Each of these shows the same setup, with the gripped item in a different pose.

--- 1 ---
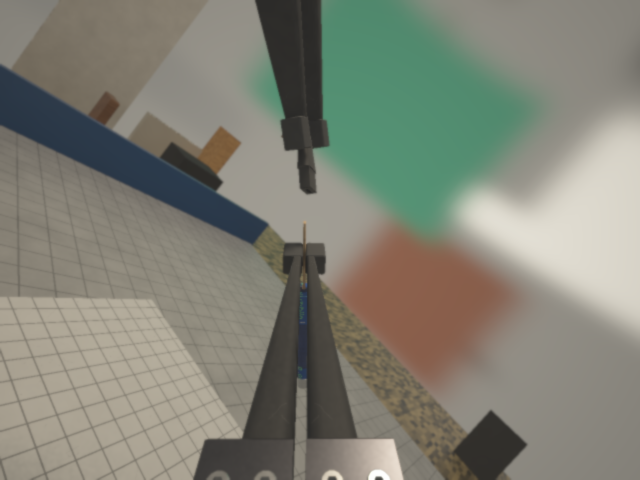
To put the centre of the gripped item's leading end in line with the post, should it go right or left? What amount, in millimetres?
left, 1.8 mm
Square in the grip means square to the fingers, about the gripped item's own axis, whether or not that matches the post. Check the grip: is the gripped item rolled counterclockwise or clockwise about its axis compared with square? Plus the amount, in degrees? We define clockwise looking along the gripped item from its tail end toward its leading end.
counterclockwise, 9°
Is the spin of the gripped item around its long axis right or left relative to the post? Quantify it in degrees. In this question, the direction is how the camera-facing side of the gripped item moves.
left, 18°
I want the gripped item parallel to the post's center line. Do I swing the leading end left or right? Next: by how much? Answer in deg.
left, 5°
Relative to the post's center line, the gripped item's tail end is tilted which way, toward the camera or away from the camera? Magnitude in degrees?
away, 24°

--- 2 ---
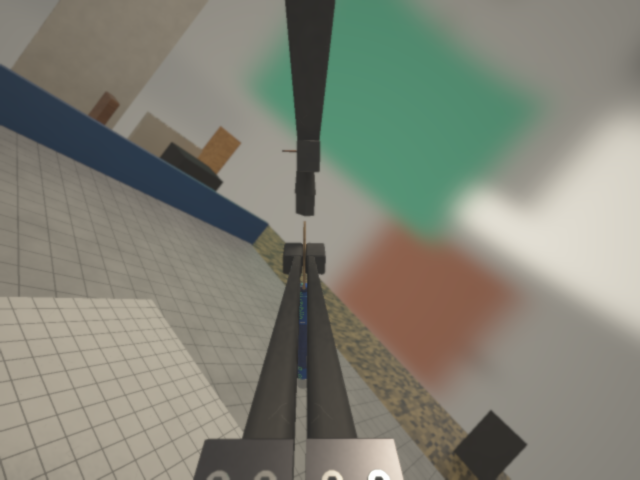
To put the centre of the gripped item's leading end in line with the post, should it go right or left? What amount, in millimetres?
0.0 mm
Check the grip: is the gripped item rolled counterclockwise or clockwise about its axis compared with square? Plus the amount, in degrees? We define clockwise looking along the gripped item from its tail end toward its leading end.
counterclockwise, 29°
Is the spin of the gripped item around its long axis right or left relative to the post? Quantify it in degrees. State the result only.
right, 29°
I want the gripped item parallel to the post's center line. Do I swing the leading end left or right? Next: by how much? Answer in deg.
0°
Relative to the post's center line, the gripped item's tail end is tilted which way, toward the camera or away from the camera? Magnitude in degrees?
0°

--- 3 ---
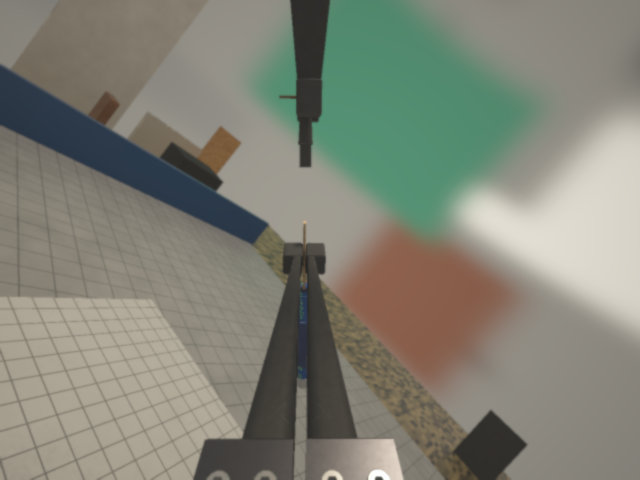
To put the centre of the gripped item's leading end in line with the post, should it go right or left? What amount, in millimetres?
0.0 mm
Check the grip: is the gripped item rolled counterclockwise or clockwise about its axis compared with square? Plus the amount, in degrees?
0°
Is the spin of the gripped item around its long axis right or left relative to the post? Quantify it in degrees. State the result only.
0°
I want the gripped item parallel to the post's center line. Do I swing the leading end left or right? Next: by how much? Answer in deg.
0°
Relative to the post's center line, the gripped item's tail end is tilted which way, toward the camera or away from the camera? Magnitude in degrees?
0°
